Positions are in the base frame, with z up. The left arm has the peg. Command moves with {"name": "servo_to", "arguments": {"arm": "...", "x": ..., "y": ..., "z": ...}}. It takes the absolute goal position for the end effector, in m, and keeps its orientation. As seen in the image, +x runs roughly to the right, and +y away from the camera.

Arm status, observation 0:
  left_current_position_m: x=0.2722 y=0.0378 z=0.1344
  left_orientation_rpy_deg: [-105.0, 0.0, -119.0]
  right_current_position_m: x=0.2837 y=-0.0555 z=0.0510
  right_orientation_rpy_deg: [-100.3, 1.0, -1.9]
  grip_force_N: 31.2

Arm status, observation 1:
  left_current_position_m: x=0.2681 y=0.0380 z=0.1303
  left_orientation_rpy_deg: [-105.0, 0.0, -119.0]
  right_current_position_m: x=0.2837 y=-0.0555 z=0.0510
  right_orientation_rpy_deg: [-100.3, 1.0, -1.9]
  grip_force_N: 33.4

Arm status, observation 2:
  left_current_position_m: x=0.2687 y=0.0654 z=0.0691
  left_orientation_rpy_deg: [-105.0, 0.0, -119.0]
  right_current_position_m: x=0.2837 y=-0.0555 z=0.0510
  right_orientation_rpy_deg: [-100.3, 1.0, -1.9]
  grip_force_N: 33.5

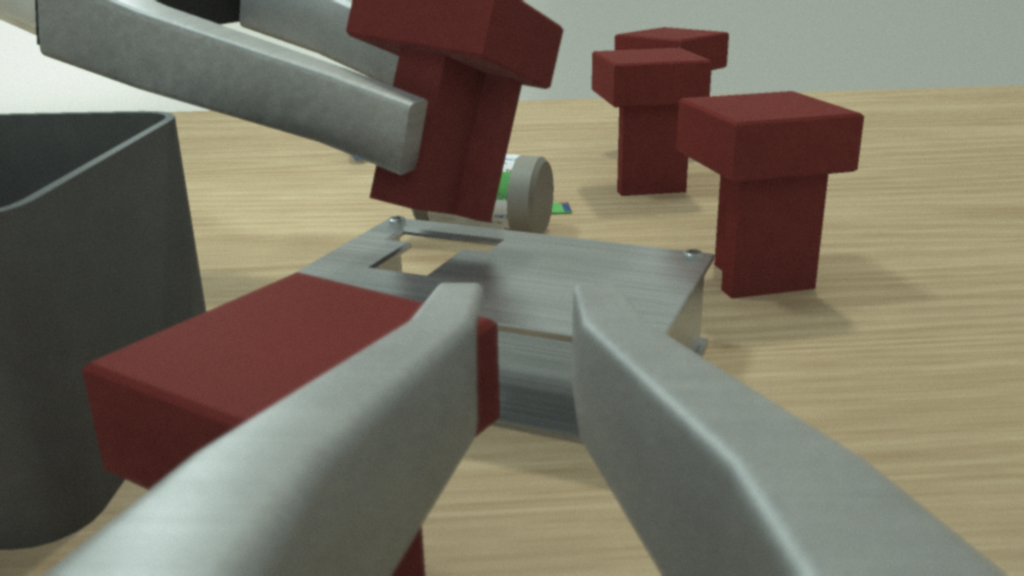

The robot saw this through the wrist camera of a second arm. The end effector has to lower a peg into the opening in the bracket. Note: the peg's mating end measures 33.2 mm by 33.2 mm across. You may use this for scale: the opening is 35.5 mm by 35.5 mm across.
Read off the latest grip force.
33.5 N
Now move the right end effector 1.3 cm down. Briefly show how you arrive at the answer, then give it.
Now at x=0.2837 y=-0.0555 z=0.0510
Move by x=0.0000 y=0.0000 z=-0.0130
x: 0.2837 + 0.0000 = 0.2837
y: -0.0555 + 0.0000 = -0.0555
z: 0.0510 - 0.0130 = 0.0380
Final answer: {"name": "servo_to", "arguments": {"arm": "right", "x": 0.2837, "y": -0.0555, "z": 0.0380}}
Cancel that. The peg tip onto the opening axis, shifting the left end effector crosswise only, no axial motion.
{"name": "servo_to", "arguments": {"arm": "left", "x": 0.2698, "y": 0.0644, "z": 0.0691}}
